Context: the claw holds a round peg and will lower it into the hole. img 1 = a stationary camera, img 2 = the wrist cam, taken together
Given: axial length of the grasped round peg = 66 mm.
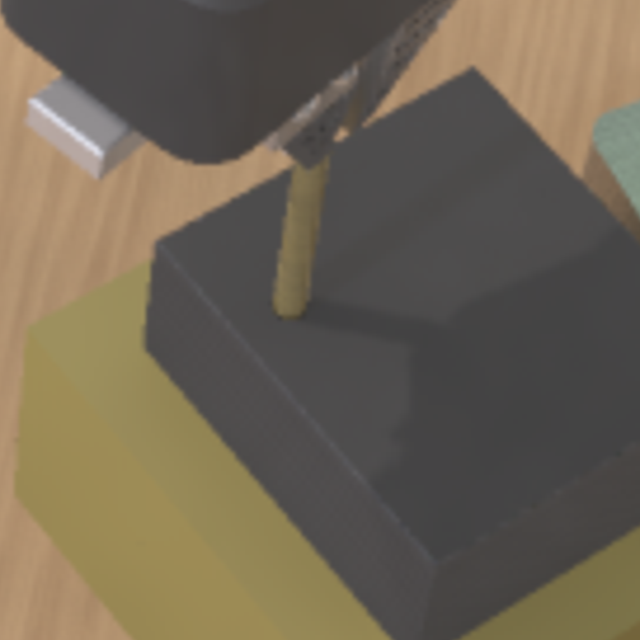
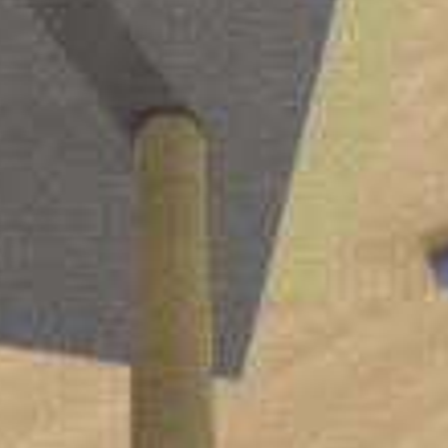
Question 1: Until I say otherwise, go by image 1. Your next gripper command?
It's lined up and straight, so slide it straight in.
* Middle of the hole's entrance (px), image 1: (289, 306)
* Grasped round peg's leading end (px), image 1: (289, 304)
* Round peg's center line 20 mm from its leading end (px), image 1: (301, 227)
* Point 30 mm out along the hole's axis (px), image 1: (307, 190)
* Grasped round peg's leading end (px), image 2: (168, 142)
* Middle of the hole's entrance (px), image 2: (168, 138)
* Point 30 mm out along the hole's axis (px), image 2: (172, 431)
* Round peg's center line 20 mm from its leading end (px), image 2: (171, 324)
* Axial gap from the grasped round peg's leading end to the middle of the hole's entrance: 0.5 mm
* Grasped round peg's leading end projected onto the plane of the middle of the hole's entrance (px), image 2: (168, 138)
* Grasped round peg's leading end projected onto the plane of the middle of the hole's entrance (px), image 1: (289, 306)
